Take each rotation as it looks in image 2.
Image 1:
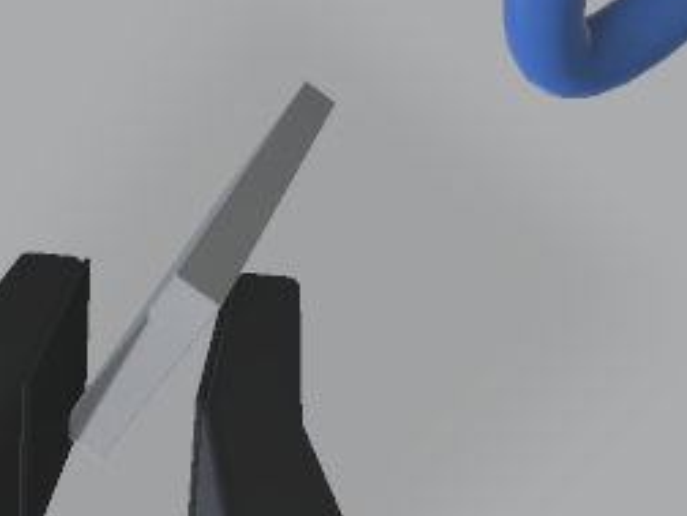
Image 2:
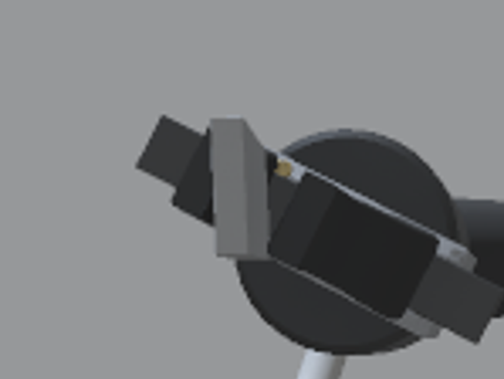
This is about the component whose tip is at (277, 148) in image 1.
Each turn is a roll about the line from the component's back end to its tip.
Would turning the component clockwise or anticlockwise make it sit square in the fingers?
Clockwise
